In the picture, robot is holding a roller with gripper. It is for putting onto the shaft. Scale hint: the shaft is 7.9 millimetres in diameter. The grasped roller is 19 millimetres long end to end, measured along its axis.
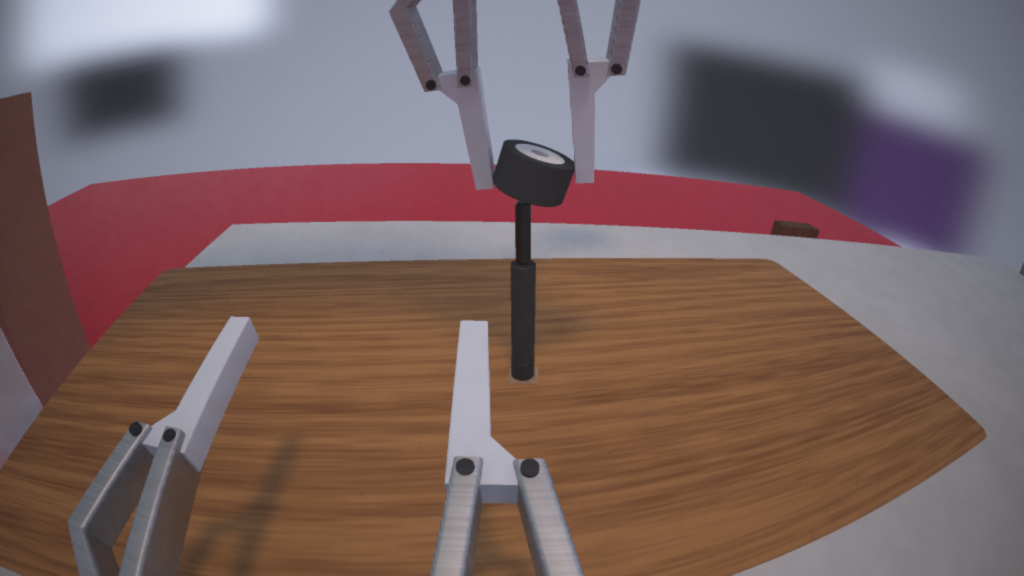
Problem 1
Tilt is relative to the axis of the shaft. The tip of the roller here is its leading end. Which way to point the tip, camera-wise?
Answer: Toward the camera.

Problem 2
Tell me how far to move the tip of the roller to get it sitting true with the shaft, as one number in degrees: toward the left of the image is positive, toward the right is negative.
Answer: -18°

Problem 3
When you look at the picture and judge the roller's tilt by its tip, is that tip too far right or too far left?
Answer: The tip is too far left.

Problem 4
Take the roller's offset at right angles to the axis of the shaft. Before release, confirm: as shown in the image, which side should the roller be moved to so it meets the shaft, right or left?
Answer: Left

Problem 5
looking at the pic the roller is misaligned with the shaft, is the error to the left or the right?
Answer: to the right

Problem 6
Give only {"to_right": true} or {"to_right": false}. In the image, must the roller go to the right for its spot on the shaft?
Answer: {"to_right": false}
